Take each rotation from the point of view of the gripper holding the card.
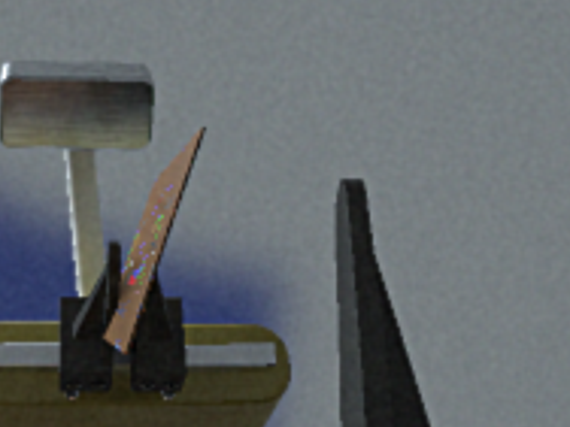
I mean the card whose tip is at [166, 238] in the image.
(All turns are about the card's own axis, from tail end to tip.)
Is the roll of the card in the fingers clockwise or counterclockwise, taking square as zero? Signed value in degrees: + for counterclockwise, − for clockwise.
19
